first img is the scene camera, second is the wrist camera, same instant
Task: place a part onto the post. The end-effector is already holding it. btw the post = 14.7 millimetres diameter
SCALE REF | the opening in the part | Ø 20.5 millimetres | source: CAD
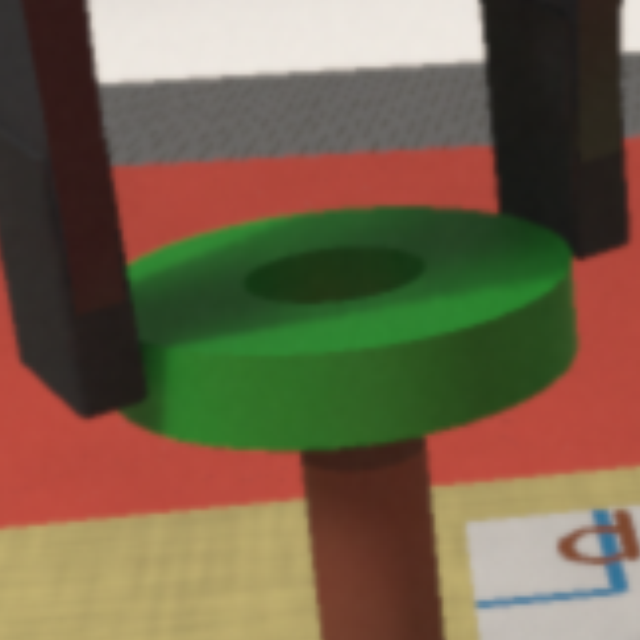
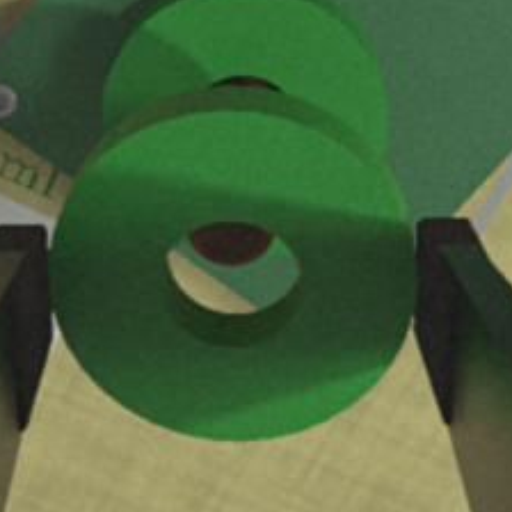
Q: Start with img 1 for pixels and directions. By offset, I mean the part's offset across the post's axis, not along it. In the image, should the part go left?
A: No
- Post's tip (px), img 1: (361, 431)
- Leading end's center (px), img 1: (344, 364)
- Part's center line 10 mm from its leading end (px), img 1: (335, 280)
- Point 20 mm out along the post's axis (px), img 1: (344, 265)
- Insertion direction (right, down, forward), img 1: [0.07, 0.94, 0.33]
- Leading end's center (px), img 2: (235, 253)
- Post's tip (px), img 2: (229, 230)
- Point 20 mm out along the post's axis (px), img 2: (221, 288)
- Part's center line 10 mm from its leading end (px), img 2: (231, 283)
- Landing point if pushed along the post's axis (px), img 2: (237, 229)
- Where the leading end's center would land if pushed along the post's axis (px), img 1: (351, 434)

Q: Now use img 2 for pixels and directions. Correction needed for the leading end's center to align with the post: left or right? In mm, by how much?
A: 1.3 mm left
